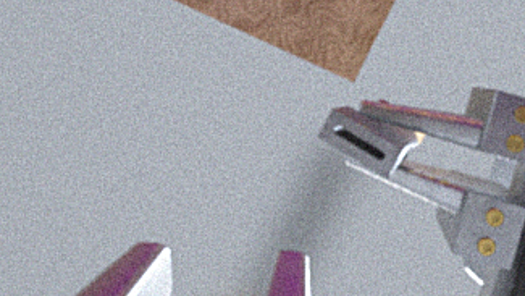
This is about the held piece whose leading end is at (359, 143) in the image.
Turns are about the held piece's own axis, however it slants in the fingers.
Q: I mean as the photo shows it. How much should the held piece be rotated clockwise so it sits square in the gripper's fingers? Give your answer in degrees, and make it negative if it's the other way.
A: -14.1
